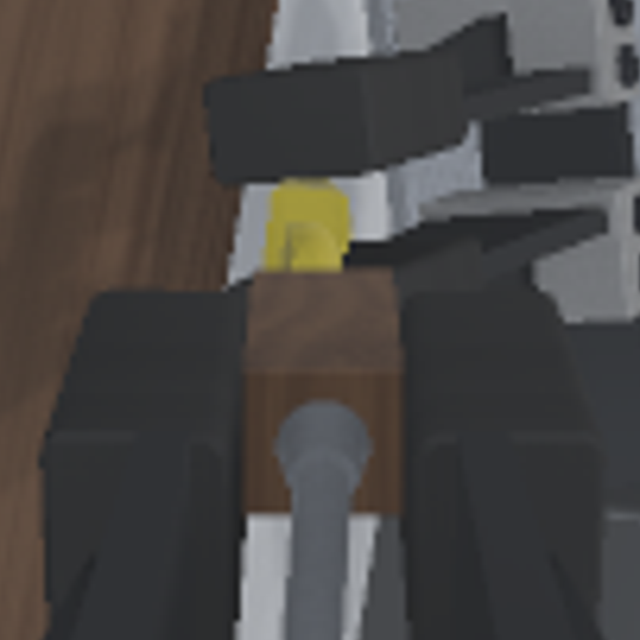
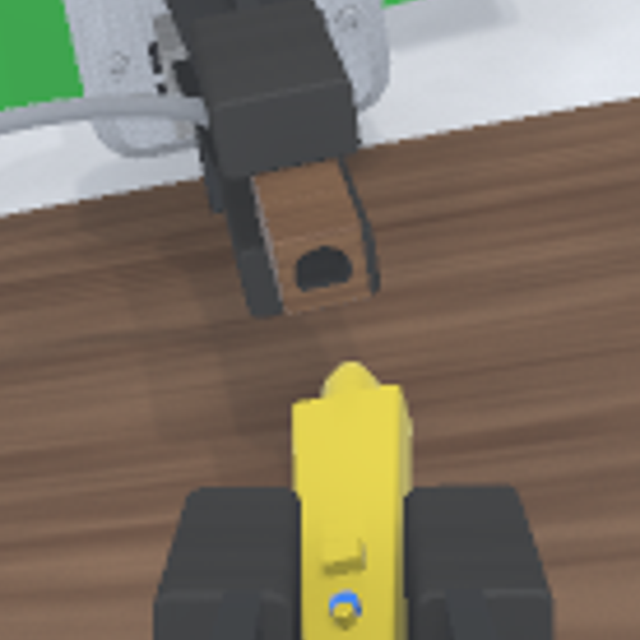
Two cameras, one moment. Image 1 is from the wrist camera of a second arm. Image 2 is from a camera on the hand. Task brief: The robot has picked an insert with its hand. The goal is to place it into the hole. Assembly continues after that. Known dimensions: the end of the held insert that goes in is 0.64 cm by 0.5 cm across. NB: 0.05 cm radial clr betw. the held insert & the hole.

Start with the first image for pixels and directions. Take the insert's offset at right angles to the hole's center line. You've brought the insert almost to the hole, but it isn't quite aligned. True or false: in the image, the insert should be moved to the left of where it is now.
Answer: False

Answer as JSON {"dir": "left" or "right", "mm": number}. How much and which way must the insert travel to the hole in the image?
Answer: {"dir": "right", "mm": 1.8}

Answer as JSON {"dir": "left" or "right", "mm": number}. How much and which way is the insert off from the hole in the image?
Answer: {"dir": "left", "mm": 1.8}

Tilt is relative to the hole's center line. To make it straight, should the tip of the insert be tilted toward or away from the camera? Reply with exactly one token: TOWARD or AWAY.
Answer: AWAY
